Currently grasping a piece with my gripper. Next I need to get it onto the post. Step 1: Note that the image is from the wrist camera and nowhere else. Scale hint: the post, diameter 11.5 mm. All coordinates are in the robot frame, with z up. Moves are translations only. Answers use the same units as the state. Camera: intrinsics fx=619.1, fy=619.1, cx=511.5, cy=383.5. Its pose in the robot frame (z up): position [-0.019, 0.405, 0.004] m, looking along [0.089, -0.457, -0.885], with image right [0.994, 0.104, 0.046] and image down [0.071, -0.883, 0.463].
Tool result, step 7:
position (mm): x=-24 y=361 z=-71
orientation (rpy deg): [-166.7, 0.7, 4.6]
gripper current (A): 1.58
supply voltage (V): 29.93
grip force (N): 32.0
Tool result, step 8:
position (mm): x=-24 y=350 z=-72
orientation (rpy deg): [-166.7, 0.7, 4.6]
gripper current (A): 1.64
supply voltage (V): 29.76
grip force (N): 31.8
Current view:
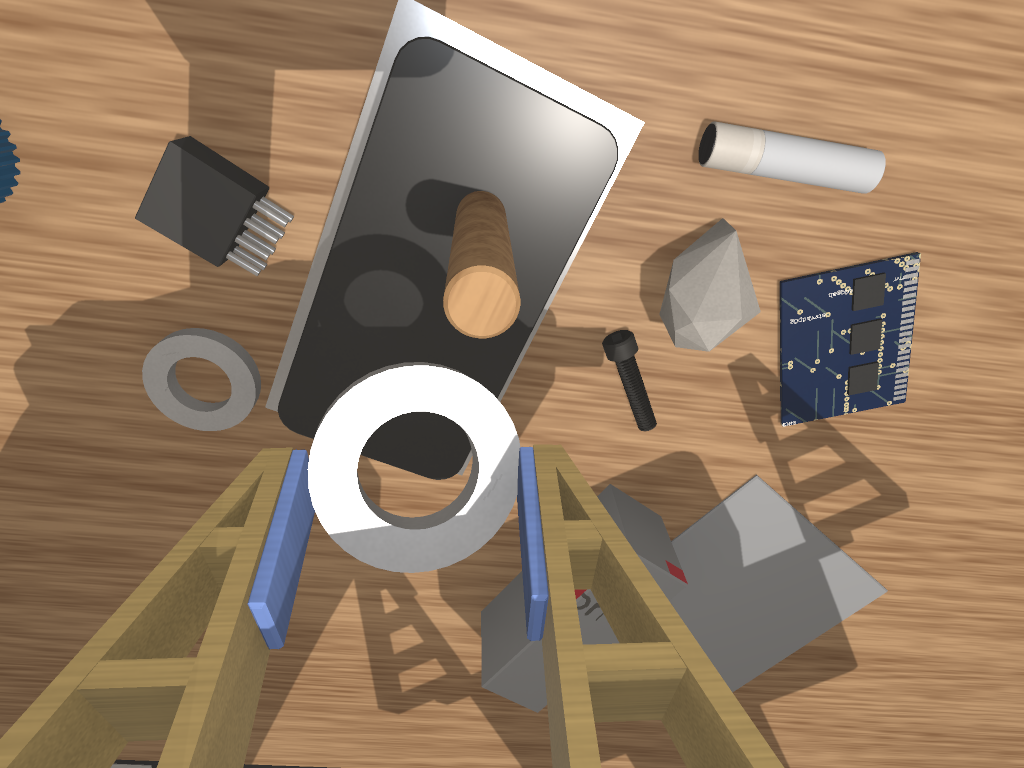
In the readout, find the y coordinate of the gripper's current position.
350
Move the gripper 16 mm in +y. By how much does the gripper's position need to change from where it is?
x=0 y=16 z=0
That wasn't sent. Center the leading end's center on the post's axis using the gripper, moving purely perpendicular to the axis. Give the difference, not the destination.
x=8 y=23 z=0
